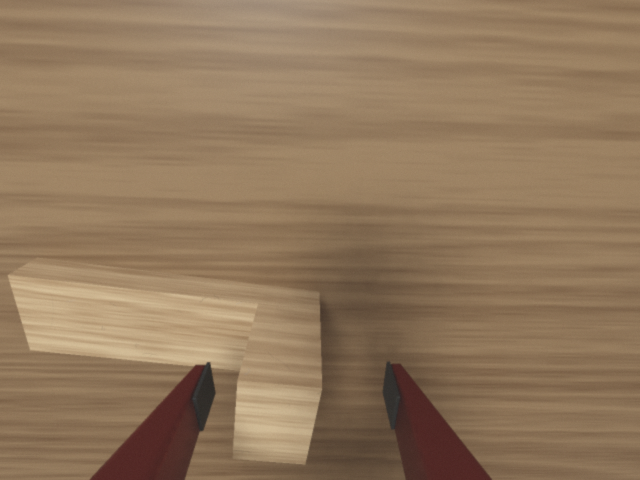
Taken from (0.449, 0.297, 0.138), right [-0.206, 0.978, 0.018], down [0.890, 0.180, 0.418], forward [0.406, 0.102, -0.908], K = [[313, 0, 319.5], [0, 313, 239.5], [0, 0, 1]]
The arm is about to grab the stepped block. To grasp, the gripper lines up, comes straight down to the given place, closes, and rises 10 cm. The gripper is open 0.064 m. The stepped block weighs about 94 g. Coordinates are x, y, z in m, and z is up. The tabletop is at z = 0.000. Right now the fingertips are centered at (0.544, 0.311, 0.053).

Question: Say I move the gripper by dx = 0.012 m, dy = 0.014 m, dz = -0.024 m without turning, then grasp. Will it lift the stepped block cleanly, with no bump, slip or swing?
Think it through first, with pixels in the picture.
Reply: Open fingertips: (258, 358) and (395, 357)
Their height above the table: 0.029 m
Way in: a finger hits the stepped block at (245, 435).
Answer: No

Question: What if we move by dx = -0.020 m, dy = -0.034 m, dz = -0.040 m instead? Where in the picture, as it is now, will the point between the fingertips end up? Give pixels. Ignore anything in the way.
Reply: (238, 264)
